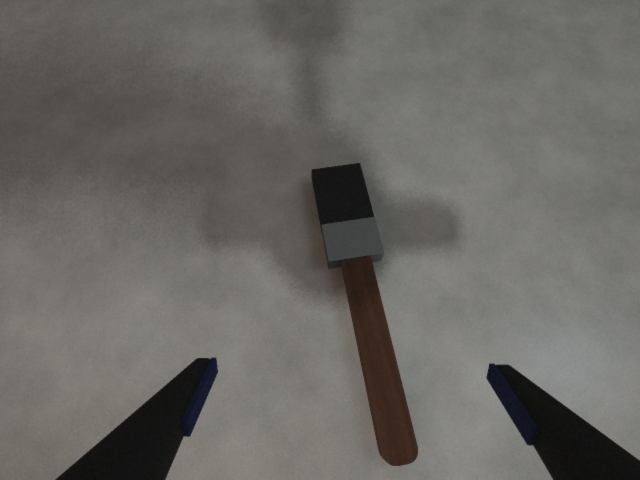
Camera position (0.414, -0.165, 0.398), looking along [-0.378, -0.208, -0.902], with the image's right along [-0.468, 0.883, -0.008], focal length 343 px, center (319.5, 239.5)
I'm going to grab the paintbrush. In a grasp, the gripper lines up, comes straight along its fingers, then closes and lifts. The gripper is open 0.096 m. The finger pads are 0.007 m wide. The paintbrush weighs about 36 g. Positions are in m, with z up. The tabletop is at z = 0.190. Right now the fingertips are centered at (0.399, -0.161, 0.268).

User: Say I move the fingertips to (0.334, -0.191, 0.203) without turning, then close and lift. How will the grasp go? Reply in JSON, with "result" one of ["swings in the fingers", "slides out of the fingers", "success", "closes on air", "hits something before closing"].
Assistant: {"result": "success"}
